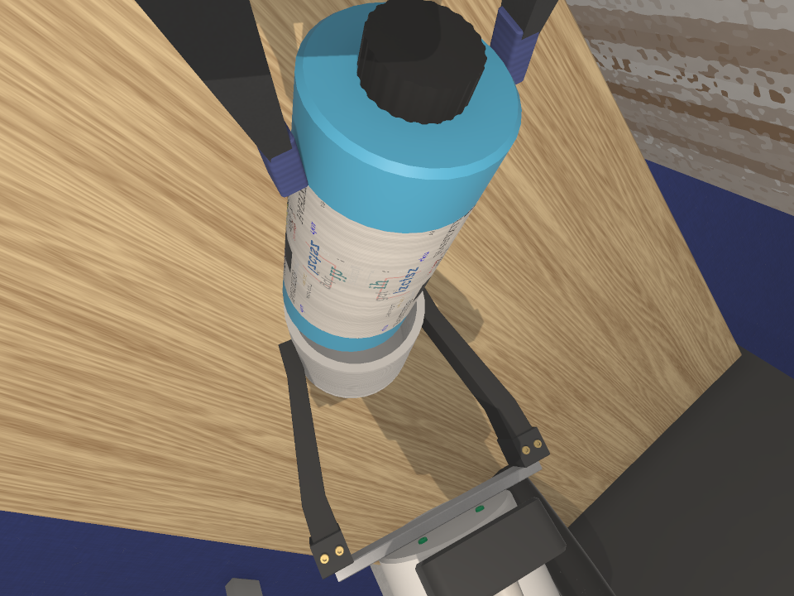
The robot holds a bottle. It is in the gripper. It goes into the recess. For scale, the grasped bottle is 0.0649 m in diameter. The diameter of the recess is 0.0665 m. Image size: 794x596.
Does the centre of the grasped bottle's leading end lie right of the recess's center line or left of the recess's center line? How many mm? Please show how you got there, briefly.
Leading end at (347, 292), recess at (355, 303)
Gap along the axis ≈ 12.0 mm
Pushed straight in, it lands at (346, 301)
Its miss has a component of 8.9 px left
Scale that way ≈ 1.87 px/mm
Offset = 8.9 / 1.87 = 4.8 mm
Answer: Left, 4.8 mm

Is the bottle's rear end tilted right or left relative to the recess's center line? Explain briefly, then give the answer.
Leading end at (347, 292)
50 mm back along its center line: (362, 243)
If it were straight, that would be at (348, 249)
The difference has a component of 13.5 px right
At about 2.36 px/mm, that's 13.5 / 2.36 = 5.7 mm
Its rear end leans asin(5.7 / 50) = 7° that way, so its leading end points left
Answer: Right

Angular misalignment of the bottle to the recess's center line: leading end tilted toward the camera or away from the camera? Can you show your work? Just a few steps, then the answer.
If it were straight, the bottle would be seen about 22° from end-on
It's seen about 26° from end-on
Its rear end leans 26 - 22 = 4° away from the camera, so its leading end points toward the camera
Answer: Toward

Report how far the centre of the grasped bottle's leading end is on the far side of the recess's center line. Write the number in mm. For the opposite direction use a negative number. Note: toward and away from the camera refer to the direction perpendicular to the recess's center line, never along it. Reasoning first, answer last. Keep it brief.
Leading end at (347, 292), recess at (355, 303)
Gap along the axis ≈ 12.0 mm
Pushed straight in, it lands at (346, 301)
Its miss has a component of 1.4 px away from the camera
Scale that way ≈ 1.75 px/mm
Offset = 1.4 / 1.75 = 0.8 mm
Answer: 0.8
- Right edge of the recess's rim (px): (416, 306)
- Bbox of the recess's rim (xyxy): [292, 247, 416, 363]
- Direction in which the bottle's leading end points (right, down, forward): [-0.22, 0.41, 0.88]
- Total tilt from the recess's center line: 8°
